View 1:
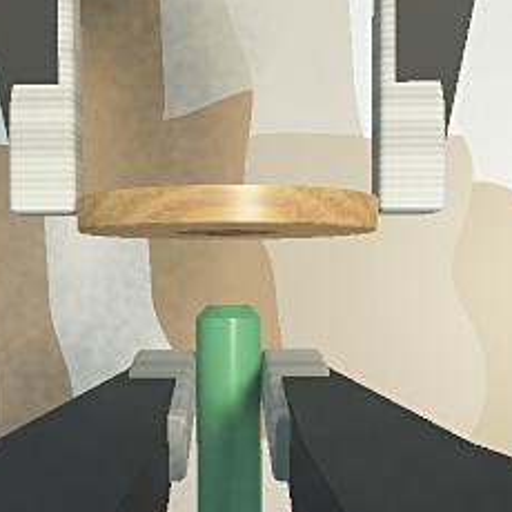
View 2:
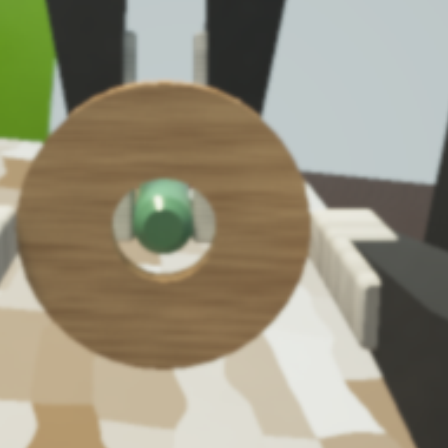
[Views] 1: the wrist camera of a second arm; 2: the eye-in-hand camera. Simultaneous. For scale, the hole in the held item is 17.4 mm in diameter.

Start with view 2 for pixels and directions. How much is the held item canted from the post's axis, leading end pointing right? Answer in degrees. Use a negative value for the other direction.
0
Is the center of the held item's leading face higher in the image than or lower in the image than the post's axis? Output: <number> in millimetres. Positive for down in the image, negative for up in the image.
-3.8
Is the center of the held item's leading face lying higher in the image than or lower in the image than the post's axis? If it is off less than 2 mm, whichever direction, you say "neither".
higher
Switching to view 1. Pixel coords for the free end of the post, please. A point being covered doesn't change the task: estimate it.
(228, 305)
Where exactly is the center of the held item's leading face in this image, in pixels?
(227, 232)
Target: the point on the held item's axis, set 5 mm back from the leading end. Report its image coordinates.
(227, 202)
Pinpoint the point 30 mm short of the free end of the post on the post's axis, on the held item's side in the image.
(227, 127)
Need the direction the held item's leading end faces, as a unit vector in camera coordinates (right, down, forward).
[0.01, 1.00, 0.06]
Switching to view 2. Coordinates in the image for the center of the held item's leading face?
(164, 223)
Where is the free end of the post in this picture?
(163, 228)
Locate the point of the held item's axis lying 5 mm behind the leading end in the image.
(164, 230)
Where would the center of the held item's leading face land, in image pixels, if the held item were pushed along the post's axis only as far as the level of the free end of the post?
(164, 208)
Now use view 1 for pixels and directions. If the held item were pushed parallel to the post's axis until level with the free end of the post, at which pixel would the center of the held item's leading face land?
(227, 305)
